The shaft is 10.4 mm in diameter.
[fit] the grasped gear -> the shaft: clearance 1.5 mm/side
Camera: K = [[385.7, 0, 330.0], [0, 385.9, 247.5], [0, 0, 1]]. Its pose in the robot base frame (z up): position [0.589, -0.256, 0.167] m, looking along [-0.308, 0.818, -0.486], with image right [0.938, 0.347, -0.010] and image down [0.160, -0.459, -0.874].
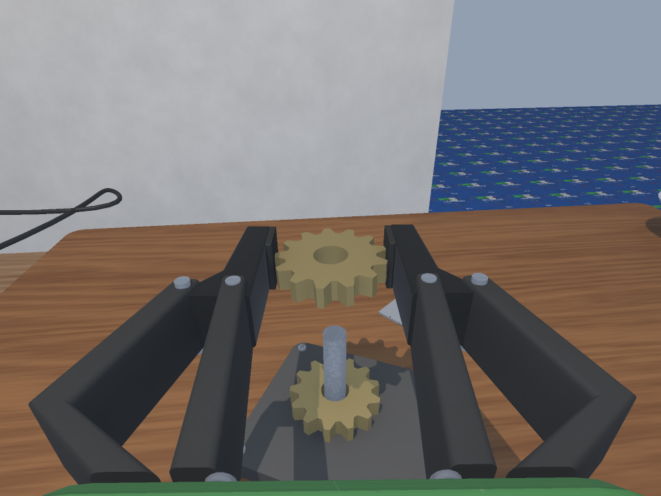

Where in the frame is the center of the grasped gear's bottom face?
(331, 272)
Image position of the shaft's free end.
(334, 333)
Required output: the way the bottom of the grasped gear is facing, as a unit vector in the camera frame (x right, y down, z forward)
[0.03, 0.86, 0.51]
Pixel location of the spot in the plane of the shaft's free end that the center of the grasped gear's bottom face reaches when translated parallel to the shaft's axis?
(332, 334)
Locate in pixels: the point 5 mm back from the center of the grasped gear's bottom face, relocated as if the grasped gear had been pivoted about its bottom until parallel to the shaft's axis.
(331, 262)
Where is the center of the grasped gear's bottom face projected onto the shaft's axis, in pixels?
(334, 272)
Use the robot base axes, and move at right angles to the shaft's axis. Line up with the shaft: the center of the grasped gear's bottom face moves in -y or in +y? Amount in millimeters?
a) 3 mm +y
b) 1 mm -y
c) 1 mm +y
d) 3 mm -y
c
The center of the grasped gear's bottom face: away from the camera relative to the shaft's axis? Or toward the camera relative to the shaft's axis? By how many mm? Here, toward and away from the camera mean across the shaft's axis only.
Toward, 1 mm
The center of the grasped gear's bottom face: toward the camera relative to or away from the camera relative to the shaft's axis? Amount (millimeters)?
Toward, 1 mm
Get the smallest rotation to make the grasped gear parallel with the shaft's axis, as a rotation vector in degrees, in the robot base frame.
[-2, 1, 0]
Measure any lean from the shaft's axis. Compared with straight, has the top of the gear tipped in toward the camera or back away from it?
It has tipped 2 degrees in toward the camera.
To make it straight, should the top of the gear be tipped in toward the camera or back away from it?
It should be tipped 2 degrees back away from the camera.
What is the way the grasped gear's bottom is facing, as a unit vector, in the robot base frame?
[0.01, 0.03, -1.00]
